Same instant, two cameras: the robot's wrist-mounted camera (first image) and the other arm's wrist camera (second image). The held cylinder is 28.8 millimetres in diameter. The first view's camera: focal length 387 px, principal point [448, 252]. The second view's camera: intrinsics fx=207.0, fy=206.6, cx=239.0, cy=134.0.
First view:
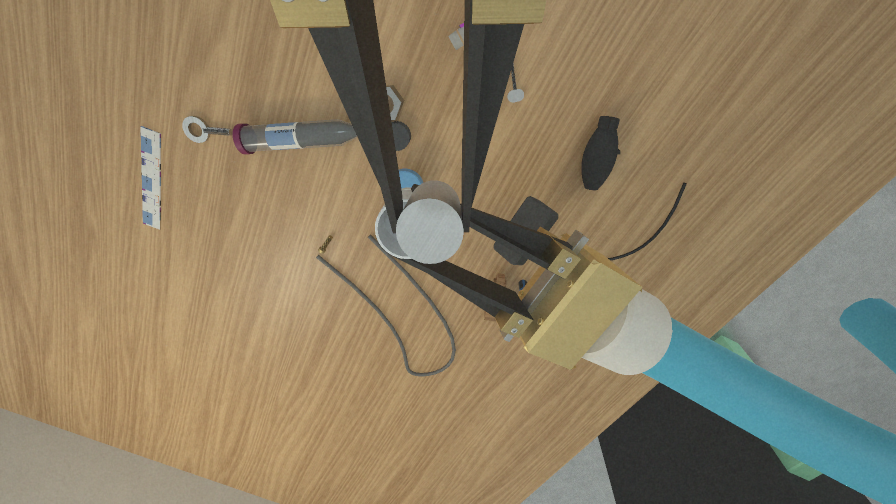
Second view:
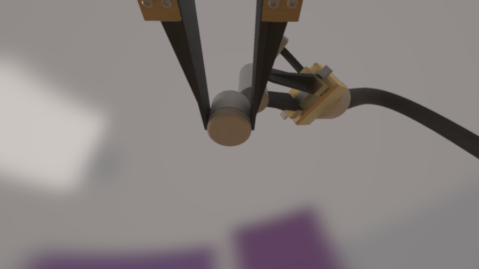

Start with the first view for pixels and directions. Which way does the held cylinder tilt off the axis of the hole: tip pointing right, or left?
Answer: right
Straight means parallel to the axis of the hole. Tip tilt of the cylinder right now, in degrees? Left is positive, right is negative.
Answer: -2°
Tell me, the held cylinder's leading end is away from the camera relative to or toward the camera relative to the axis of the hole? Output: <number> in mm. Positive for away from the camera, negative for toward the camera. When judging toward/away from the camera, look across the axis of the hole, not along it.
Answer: -17
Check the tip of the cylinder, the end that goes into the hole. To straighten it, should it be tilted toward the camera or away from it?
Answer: Toward the camera
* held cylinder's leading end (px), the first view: [434, 206]
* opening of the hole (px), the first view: [406, 230]
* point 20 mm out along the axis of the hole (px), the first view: [403, 241]
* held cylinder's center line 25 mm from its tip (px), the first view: [432, 216]
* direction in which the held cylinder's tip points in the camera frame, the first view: [0.00, -0.31, 0.95]
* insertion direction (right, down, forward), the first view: [-0.02, -0.35, 0.94]
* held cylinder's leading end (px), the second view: [252, 100]
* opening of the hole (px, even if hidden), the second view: [230, 106]
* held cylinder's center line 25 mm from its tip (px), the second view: [252, 88]
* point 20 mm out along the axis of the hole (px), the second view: [231, 95]
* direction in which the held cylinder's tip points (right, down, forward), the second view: [-0.03, 0.64, -0.77]
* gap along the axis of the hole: 1 mm
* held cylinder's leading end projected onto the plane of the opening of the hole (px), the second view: [252, 101]
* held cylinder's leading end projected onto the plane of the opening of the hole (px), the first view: [434, 205]
